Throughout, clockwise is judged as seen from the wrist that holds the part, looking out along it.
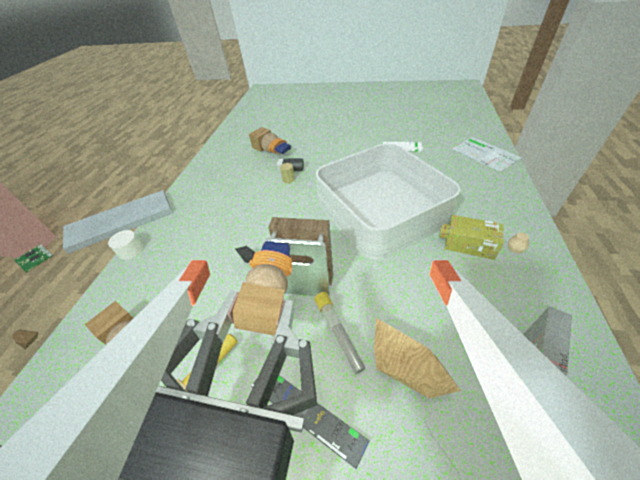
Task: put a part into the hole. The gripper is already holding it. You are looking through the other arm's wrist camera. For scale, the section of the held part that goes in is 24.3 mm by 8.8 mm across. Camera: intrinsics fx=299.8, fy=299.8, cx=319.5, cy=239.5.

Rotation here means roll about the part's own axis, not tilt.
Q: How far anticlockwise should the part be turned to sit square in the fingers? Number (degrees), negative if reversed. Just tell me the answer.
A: 10
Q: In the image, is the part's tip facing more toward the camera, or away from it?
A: away
